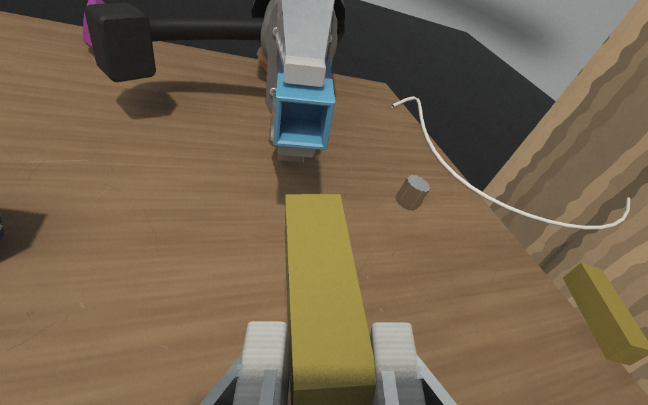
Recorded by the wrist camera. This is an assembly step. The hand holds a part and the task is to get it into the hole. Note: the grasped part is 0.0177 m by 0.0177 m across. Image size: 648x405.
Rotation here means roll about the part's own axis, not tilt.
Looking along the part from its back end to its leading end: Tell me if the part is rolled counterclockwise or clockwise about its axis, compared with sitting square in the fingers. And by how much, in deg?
5° clockwise

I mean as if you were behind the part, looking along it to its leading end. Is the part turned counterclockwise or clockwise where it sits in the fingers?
Clockwise

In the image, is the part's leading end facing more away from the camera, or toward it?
Away

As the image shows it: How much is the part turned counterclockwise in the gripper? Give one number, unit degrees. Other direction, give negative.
-5
